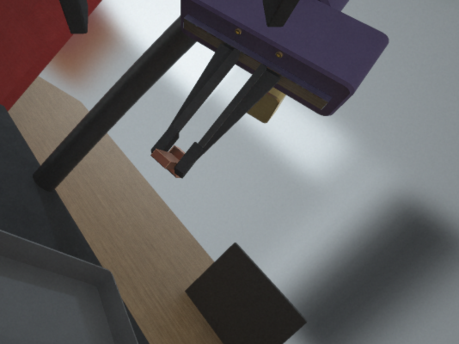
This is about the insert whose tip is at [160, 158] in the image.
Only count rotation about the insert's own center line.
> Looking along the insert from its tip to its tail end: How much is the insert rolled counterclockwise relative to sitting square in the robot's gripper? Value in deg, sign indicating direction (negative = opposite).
-5
